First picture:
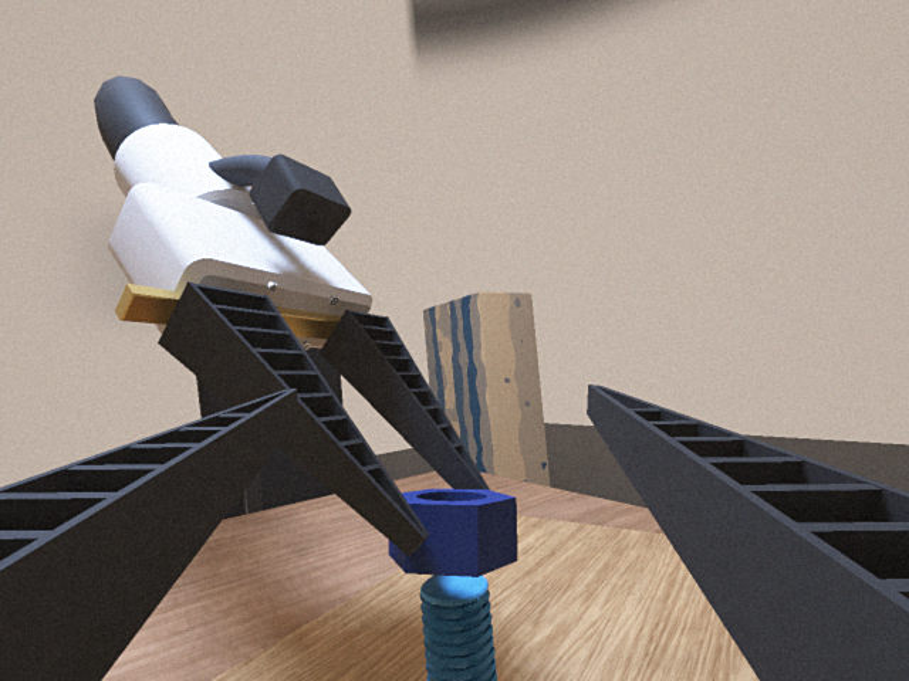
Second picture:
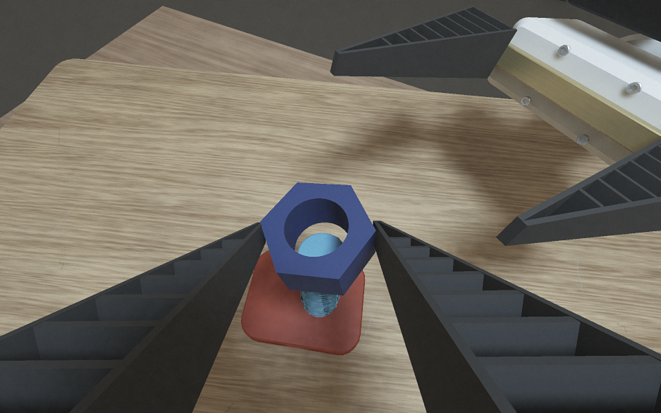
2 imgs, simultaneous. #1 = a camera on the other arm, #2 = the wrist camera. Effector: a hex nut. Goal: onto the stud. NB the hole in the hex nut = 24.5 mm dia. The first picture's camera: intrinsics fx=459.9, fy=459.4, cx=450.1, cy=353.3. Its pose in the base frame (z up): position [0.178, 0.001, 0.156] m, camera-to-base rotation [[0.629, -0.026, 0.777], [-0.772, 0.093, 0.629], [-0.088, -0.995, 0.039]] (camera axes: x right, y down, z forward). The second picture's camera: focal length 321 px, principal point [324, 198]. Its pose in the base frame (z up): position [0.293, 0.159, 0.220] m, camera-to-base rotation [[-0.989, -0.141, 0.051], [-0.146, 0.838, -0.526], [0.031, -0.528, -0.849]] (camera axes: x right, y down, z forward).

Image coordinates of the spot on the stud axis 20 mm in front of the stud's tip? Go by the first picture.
[448, 524]

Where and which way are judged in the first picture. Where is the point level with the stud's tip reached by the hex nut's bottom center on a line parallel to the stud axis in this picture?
[453, 584]

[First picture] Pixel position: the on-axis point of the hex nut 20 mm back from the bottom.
[451, 497]

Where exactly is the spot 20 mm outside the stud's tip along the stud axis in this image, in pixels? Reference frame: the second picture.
[323, 236]

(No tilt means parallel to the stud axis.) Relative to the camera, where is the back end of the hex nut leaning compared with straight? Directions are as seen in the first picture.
Away from the camera

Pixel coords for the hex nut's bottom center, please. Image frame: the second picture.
[323, 247]

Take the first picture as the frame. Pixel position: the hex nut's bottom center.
[451, 558]

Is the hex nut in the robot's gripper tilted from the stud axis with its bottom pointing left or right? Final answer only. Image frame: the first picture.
left

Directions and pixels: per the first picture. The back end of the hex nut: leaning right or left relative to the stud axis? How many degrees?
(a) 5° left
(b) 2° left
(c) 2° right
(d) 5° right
d

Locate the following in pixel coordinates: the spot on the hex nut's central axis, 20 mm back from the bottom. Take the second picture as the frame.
[316, 226]

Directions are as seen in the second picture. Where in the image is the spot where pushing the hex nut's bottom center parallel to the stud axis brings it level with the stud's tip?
[322, 255]

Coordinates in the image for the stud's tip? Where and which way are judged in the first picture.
[454, 584]

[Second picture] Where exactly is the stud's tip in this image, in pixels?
[322, 255]

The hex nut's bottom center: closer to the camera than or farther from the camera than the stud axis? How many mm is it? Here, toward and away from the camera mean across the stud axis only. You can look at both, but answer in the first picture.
0.0 mm

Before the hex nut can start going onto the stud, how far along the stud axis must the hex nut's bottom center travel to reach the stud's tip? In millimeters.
8.6 mm
